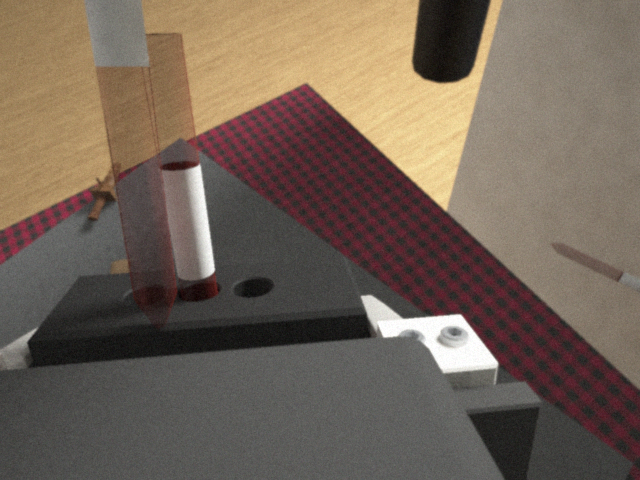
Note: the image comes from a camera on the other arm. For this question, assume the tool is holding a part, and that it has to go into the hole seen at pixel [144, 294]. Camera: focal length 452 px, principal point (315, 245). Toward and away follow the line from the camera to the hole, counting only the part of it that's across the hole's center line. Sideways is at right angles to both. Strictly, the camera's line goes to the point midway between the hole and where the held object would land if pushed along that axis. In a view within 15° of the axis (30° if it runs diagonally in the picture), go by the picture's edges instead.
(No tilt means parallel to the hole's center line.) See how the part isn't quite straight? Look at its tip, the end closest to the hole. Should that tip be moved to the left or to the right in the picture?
Right
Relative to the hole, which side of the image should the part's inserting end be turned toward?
Right
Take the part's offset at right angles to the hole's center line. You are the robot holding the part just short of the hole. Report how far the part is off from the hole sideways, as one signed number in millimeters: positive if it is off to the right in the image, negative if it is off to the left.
+2 mm
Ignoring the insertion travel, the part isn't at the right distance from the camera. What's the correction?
Move it farther from the camera.
